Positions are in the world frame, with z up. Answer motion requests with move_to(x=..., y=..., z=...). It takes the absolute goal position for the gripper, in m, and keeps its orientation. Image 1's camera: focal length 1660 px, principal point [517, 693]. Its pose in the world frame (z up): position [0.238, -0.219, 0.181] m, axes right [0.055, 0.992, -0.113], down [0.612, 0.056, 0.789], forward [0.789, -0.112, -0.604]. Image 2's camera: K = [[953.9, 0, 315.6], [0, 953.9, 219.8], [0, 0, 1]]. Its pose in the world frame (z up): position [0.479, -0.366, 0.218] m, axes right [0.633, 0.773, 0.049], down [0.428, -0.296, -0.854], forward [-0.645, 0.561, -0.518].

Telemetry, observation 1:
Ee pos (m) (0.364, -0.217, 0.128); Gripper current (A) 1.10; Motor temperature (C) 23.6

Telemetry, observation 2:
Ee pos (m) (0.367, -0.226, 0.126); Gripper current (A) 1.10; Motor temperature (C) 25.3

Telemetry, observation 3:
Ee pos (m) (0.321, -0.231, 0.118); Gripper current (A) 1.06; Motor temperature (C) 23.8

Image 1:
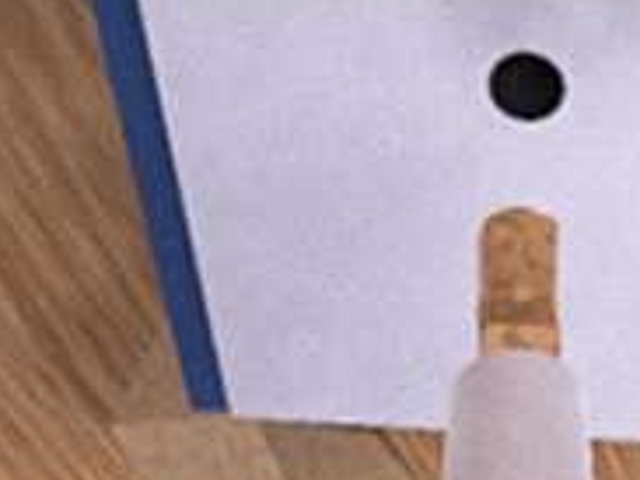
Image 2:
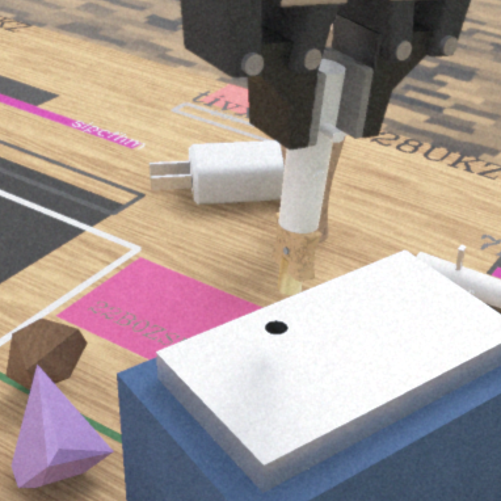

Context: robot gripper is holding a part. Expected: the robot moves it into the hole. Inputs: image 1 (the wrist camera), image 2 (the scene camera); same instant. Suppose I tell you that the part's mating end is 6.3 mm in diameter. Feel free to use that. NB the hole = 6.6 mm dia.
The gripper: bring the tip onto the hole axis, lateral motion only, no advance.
move_to(x=0.317, y=-0.232, z=0.118)
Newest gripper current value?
1.06 A
